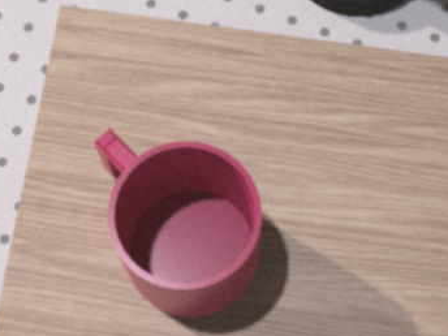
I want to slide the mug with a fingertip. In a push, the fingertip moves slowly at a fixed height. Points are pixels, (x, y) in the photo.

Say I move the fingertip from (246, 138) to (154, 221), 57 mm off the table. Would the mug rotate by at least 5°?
Yes.
